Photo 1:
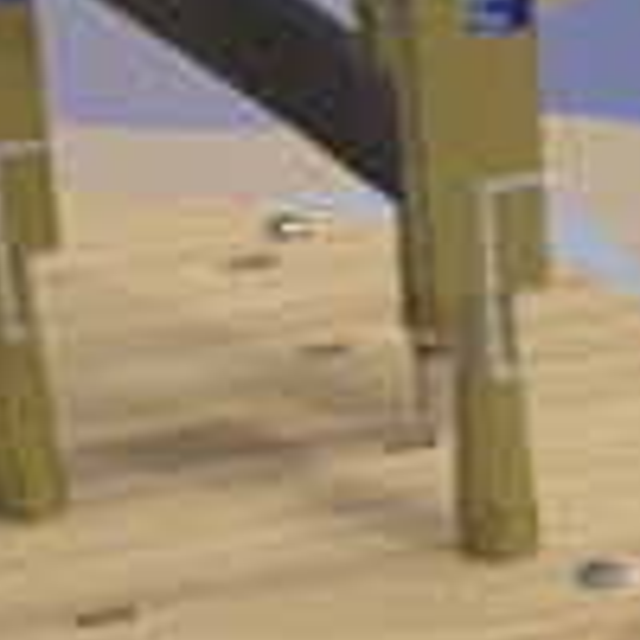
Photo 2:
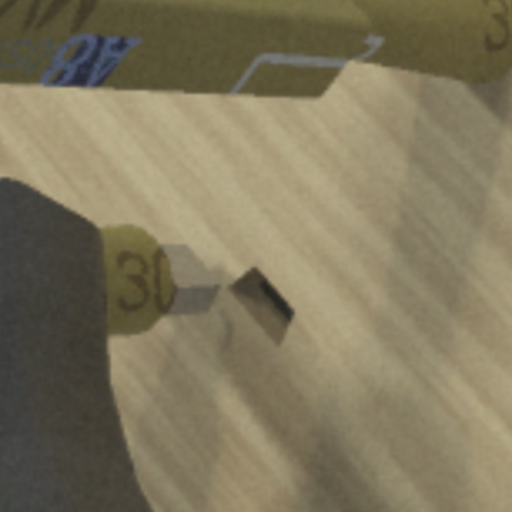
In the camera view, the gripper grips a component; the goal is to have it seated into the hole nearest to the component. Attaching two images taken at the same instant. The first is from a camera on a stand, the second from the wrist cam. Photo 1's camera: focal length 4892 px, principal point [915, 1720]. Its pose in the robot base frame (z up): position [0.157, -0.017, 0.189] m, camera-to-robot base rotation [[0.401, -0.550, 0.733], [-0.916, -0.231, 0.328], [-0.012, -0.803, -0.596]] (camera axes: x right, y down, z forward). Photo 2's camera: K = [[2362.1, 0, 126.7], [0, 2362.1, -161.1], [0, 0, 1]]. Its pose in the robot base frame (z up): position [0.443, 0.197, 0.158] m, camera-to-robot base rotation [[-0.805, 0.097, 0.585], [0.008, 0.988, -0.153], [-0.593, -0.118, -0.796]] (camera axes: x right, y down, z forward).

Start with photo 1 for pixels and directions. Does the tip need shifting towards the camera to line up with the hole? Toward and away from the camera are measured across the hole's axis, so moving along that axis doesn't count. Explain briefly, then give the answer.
Photo 1: tip at [446, 406], hole at [408, 445]
Photo 2: tip at [196, 275], hole at [263, 302]
Let g be the gap along the axis, d the offset away from photo 1's camera, and s the offset to the right in photo 1
s ≈ 3.7 mm
In photo 1 it looks 3.4 mm out along the axis: 0.93 g + 0.37 d = 3.4
In photo 2 it looks 4.7 mm out along the axis: 0.55 g + 0.75 d + 0.36 s = 4.7
Solving: g = 2.6 mm, d = 2.6 mm
Answer: Yes
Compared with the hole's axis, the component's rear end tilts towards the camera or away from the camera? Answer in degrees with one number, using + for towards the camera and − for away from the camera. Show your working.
Tip at [446, 406]
10 mm back along its center line: [439, 300]
If it were straight, that would be at [438, 301]
The difference has a component of 1.2 px away from the camera
At about 3.91 px/mm, that's 1.2 / 3.91 = 0.3 mm
Its rear end leans asin(0.3 / 10) = 2° that way, so its tip points towards the camera
Answer: -2
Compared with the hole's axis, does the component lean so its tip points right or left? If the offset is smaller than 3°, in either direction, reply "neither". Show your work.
Tip at [446, 406]
10 mm back along its center line: [439, 300]
If it were straight, that would be at [438, 301]
The difference has a component of 0.6 px right
At about 10.85 px/mm, that's 0.6 / 10.85 = 0.1 mm
Its rear end leans asin(0.1 / 10) = 1° that way, so its tip points left
Answer: neither
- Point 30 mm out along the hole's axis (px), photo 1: [384, 125]
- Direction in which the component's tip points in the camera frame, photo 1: [0.01, 0.82, 0.57]
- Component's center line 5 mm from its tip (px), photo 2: [154, 278]
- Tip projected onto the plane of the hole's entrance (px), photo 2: [216, 274]
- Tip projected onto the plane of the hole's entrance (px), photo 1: [448, 432]
